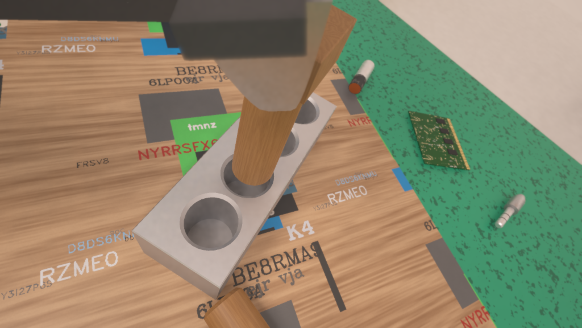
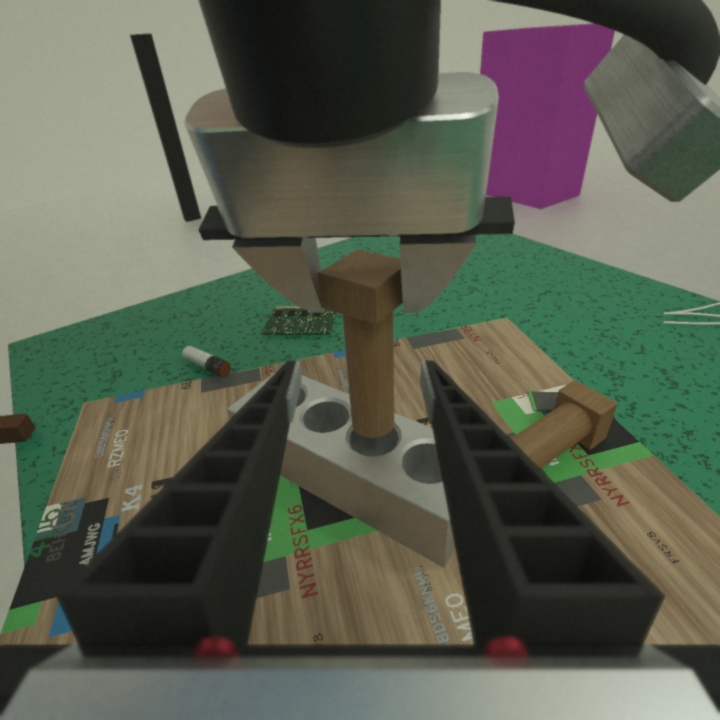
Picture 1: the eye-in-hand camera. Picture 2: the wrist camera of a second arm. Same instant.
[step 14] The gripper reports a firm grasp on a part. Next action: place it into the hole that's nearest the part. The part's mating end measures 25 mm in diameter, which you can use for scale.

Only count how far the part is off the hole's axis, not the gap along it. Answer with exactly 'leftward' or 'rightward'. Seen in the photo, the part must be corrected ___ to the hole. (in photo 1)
leftward
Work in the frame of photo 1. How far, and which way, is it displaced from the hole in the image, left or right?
1.8 mm right
